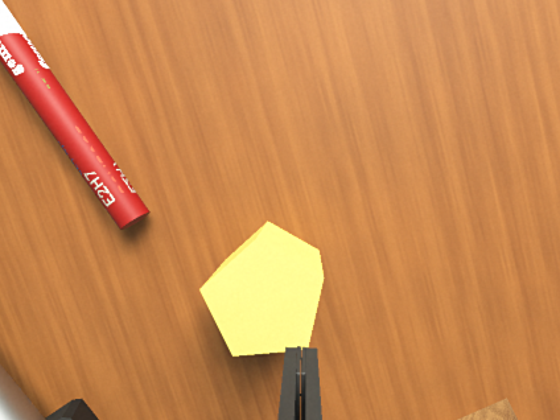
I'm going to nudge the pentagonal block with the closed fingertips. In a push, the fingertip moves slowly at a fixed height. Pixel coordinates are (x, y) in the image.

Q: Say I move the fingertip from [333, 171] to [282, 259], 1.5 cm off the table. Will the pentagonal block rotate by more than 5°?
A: No.
